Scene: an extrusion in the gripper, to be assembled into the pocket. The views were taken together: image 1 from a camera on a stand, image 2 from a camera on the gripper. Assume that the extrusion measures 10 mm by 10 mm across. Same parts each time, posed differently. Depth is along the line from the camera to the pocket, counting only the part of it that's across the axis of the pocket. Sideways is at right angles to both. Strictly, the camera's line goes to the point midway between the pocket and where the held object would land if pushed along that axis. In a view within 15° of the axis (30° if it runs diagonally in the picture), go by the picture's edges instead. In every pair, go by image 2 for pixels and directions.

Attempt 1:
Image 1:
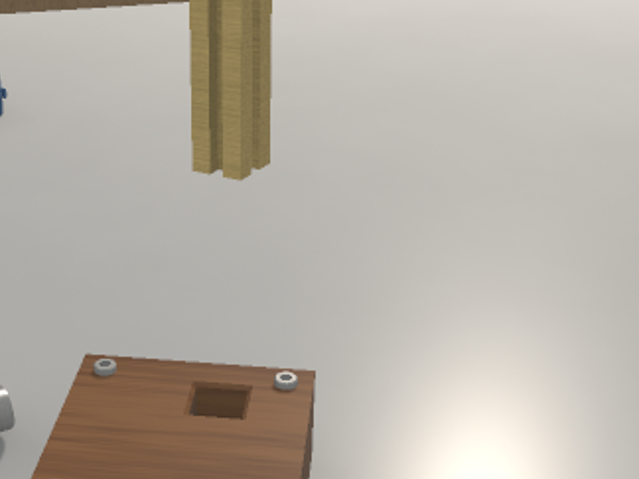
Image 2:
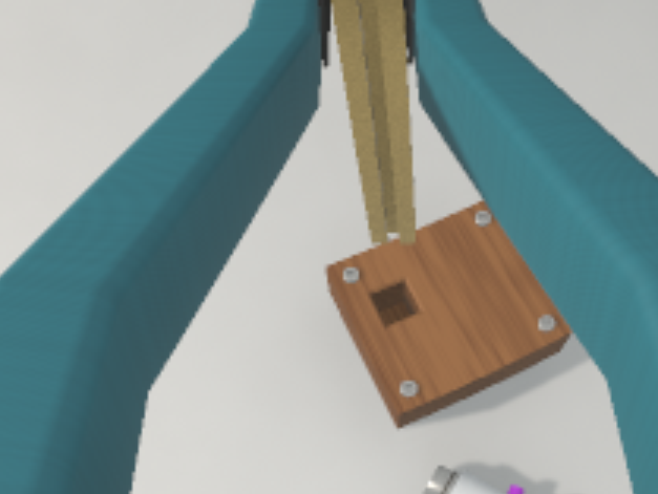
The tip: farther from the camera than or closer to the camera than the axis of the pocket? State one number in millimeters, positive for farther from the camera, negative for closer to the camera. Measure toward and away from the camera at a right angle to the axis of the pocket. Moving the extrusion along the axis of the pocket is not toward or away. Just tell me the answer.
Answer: 2.3

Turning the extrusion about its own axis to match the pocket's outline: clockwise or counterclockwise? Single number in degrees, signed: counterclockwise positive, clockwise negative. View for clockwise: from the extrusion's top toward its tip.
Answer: 24

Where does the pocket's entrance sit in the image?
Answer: [395, 302]

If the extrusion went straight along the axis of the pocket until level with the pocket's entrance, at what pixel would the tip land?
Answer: [391, 294]

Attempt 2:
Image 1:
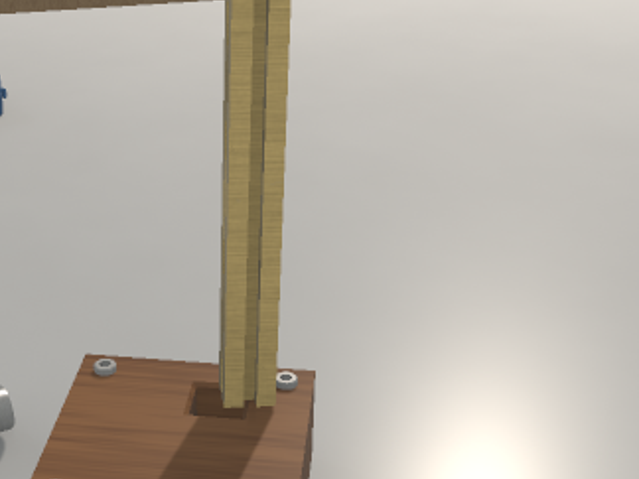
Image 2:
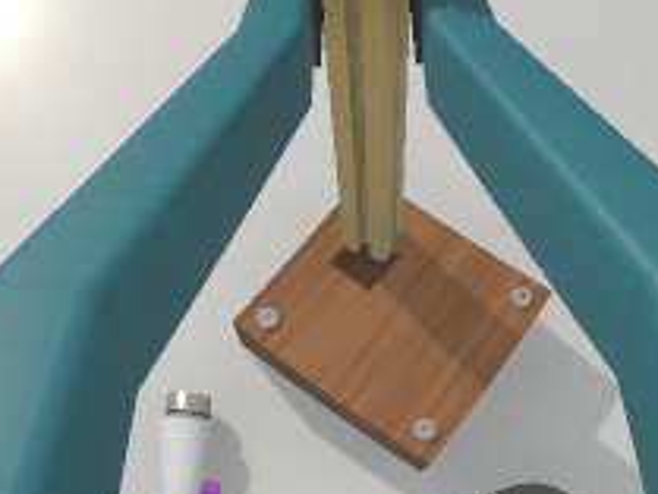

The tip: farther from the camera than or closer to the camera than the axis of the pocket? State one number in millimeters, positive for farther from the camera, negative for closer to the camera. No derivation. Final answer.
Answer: 5.5

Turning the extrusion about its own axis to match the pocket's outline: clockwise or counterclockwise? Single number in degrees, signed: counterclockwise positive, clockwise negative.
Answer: -14

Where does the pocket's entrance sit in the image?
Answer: [365, 259]

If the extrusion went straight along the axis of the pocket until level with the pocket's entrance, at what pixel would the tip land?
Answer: [373, 237]

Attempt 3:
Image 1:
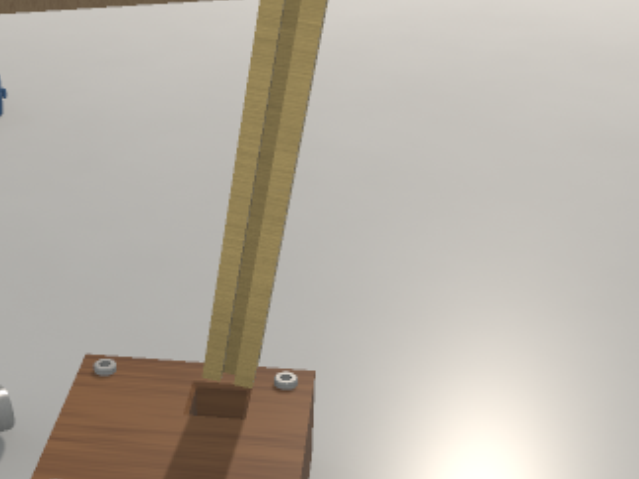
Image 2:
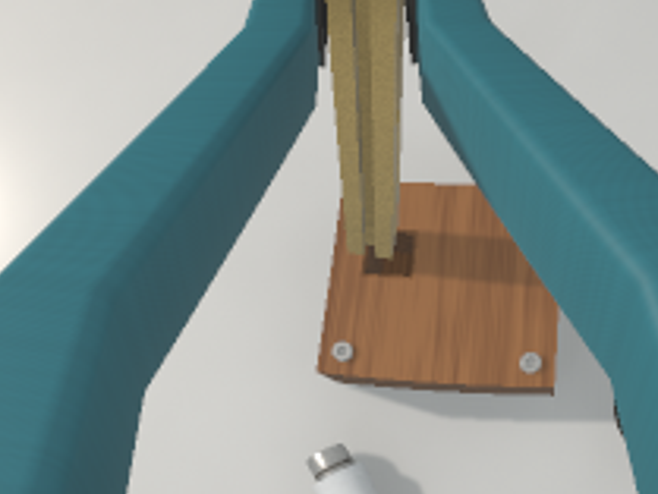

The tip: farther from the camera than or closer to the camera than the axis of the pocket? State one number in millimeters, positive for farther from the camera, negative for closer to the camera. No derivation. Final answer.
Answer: 3.6

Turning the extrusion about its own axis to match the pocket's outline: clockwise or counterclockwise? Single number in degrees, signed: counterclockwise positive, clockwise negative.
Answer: 2

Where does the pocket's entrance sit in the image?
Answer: [389, 253]

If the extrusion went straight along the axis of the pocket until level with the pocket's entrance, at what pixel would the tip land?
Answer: [377, 243]

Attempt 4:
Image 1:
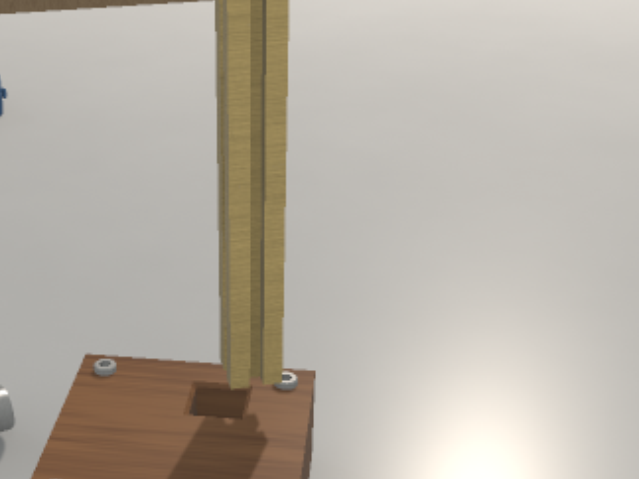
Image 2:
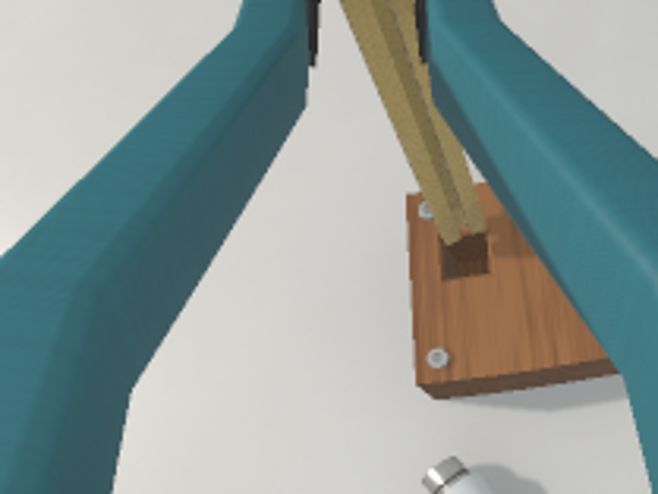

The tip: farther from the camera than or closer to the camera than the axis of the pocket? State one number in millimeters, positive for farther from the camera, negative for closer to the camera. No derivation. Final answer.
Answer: 5.9

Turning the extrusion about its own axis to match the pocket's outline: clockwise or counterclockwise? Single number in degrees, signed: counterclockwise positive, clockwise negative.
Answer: -19

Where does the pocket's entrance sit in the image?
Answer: [465, 254]

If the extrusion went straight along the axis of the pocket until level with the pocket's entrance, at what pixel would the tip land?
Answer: [463, 229]
